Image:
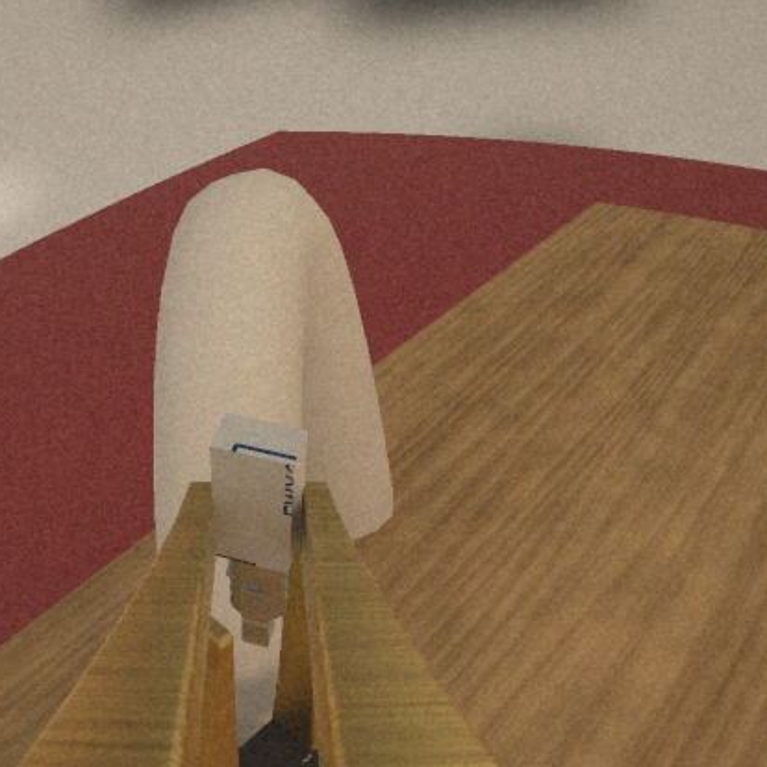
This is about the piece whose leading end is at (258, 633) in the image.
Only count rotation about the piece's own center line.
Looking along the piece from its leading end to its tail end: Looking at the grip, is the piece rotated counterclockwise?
Yes
